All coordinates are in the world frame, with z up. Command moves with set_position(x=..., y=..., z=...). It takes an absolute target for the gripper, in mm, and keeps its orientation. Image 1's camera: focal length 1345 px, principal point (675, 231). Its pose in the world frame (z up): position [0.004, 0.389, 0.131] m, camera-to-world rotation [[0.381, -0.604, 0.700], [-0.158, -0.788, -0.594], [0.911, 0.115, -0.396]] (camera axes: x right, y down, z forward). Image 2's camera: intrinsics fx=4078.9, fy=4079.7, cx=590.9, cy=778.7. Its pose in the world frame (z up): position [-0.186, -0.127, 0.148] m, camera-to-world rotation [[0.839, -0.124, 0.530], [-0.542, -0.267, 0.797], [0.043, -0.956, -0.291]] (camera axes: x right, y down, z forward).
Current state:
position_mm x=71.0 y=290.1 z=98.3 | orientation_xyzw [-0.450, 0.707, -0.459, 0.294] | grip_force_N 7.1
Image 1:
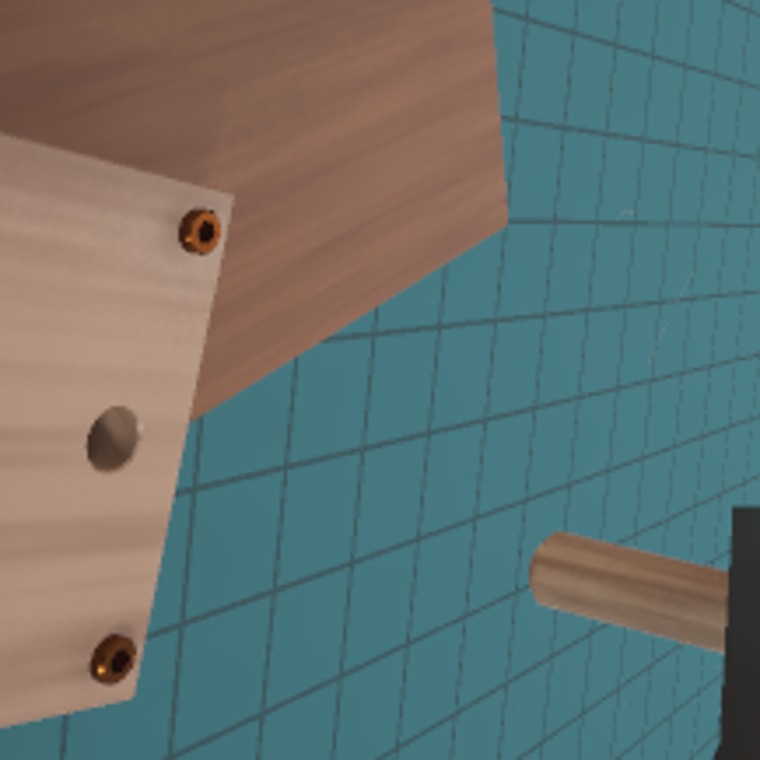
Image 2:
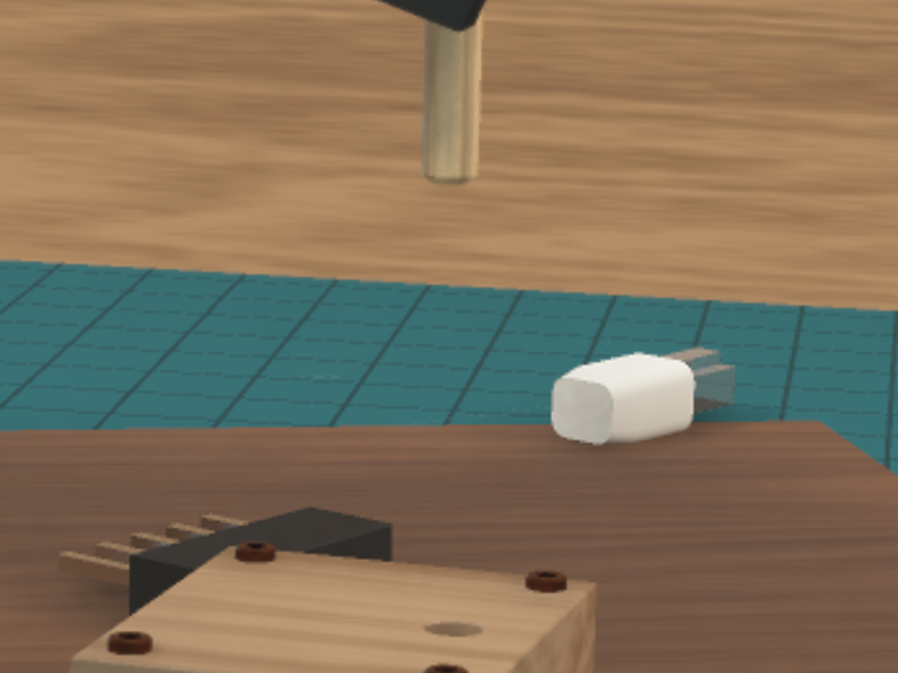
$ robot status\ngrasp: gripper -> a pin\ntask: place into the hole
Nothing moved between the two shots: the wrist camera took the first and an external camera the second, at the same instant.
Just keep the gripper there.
set_position(x=71.0, y=290.1, z=98.3)
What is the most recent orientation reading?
[-0.450, 0.707, -0.459, 0.294]
